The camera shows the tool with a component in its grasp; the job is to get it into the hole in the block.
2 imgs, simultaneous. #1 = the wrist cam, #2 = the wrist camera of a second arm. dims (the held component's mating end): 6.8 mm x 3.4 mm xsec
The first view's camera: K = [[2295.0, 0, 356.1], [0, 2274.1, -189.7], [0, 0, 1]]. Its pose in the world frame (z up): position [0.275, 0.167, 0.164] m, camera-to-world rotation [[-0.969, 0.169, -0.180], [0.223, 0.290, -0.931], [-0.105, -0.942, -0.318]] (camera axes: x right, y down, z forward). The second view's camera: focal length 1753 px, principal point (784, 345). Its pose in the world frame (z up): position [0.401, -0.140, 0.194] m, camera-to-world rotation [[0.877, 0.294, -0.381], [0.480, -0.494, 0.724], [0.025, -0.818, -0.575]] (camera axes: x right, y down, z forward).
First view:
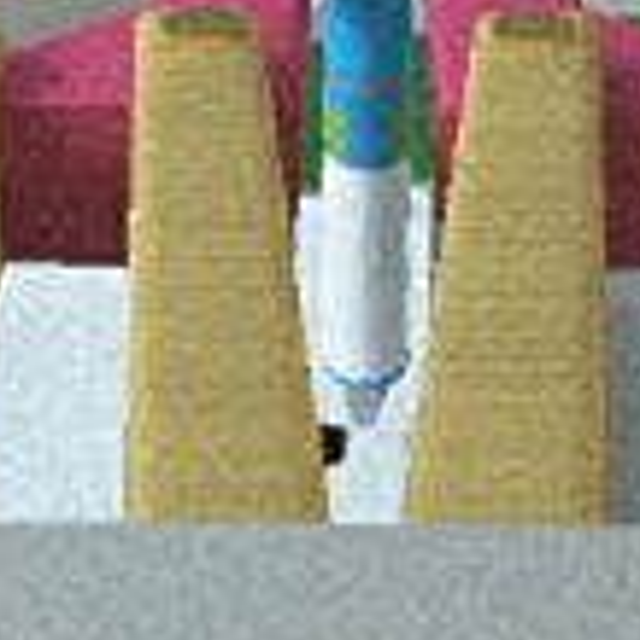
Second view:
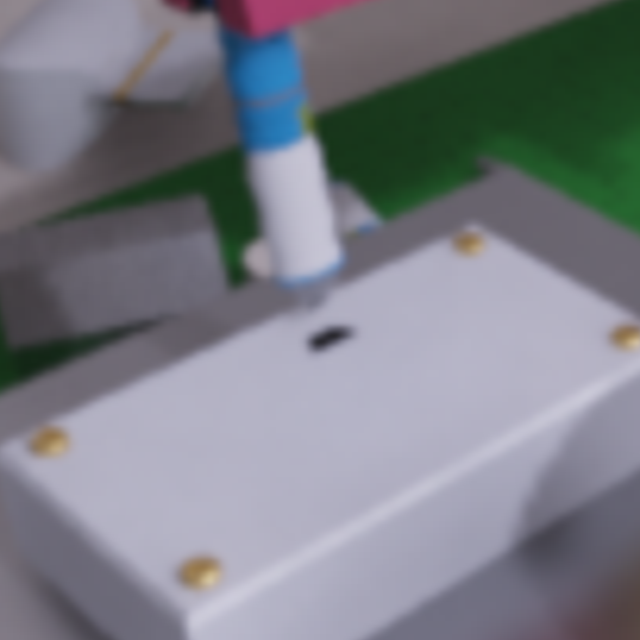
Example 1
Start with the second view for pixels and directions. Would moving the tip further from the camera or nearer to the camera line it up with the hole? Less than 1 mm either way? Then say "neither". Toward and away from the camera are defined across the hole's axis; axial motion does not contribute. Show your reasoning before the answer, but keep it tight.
The second view: tip at (315, 305), hole at (328, 337)
The first view: tip at (365, 419), hole at (323, 445)
Let g be the gap along the axis, d the offset away from the second view's camera, and s the offset to the right in the second view
s ≈ -1.0 mm
In the second view it looks 4.6 mm out along the axis: 0.83 g + 0.56 d = 4.6
In the first view it looks 1.6 mm out along the axis: 0.83 g - 0.33 d - 0.45 s = 1.6
Solving: g = 2.9 mm, d = 3.9 mm
Final answer: nearer
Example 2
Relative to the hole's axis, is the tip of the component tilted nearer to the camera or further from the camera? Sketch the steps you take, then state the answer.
Tip at (315, 305)
30 mm back along its center line: (270, 106)
If it were straight, that would be at (286, 113)
The difference has a component of 9.6 px further from the camera
At about 3.52 px/mm, that's 9.6 / 3.52 = 2.7 mm
Its tail end leans asin(2.7 / 30) = 5° that way, so its tip points nearer to the camera
Final answer: nearer
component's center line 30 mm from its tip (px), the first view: (367, 87)
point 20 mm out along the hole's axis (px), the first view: (295, 233)
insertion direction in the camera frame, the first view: [0.11, 0.94, 0.32]
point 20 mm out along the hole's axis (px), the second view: (309, 213)
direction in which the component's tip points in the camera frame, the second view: [0.06, 0.86, 0.52]
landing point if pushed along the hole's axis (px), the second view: (318, 323)
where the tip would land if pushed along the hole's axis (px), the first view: (369, 449)
